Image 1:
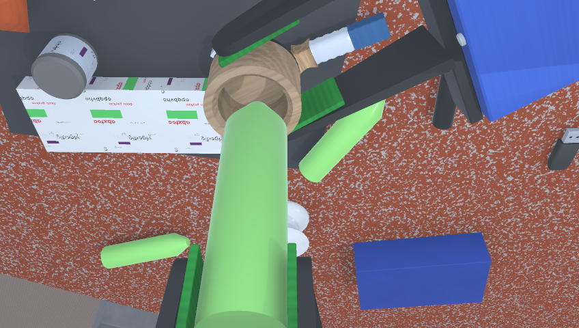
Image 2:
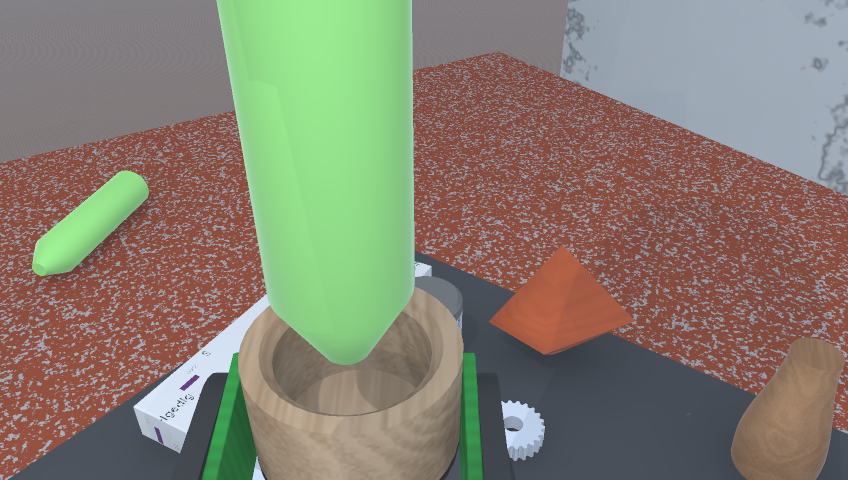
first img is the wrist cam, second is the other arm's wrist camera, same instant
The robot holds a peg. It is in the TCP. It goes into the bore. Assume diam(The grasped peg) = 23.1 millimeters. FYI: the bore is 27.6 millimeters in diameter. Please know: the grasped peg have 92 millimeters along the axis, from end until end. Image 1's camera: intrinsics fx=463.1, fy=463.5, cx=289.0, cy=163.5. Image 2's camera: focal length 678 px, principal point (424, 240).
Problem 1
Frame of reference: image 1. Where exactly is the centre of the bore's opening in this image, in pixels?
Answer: (252, 108)

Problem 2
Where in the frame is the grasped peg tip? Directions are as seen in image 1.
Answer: (257, 109)

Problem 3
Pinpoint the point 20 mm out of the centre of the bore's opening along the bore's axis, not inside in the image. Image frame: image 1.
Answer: (249, 142)

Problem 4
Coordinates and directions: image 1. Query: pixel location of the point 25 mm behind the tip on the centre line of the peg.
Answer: (254, 152)

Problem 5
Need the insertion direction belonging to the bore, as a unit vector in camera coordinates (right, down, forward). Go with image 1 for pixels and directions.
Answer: [-0.01, -0.68, 0.73]

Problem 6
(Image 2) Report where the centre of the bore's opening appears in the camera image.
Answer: (352, 344)

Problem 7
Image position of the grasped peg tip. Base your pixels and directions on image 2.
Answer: (347, 347)

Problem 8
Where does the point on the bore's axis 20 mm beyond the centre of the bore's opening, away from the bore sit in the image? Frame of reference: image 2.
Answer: (344, 250)

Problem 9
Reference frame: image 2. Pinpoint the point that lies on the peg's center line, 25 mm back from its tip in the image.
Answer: (336, 224)

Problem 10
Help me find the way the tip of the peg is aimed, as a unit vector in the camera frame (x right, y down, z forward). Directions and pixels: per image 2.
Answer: [0.00, 0.82, 0.57]

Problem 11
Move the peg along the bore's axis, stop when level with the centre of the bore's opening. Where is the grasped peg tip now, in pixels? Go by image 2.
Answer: (347, 352)

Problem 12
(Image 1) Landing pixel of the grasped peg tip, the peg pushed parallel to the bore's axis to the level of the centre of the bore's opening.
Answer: (257, 107)

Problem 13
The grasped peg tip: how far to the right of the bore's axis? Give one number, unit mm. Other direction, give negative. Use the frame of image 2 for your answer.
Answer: -0.8

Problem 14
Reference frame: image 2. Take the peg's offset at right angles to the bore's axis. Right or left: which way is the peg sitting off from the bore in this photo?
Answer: left

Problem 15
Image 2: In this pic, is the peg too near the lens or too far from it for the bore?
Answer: Too near

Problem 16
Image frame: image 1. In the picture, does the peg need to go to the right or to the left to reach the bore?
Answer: It needs to go to the left.

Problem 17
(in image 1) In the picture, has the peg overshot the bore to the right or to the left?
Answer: It has overshot to the right.
